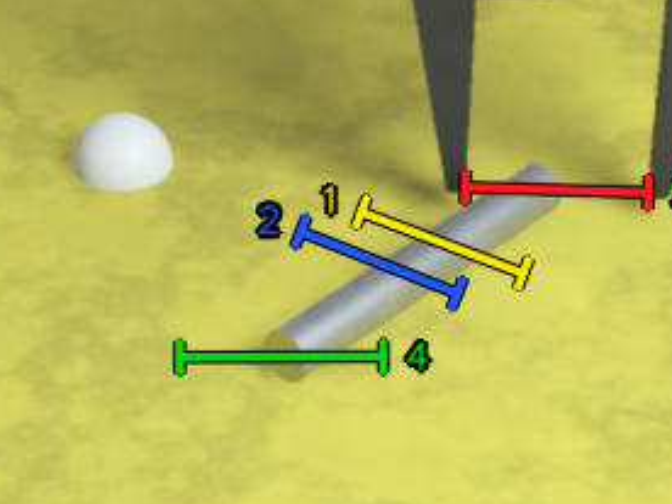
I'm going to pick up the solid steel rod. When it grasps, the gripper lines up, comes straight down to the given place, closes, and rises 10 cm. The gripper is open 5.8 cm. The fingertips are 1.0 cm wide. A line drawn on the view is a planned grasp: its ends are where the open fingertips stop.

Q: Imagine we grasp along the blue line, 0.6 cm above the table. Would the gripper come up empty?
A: No.
